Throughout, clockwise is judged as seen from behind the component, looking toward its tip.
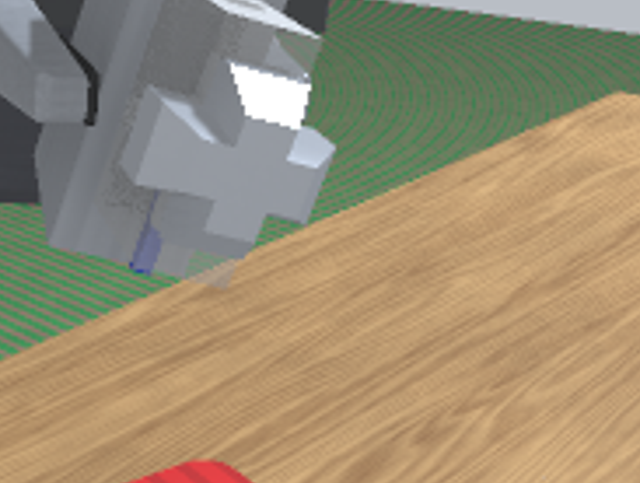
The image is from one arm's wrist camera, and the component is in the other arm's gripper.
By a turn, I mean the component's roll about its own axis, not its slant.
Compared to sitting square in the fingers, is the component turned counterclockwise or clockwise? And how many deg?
counterclockwise, 14°
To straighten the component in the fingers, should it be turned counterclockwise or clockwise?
clockwise
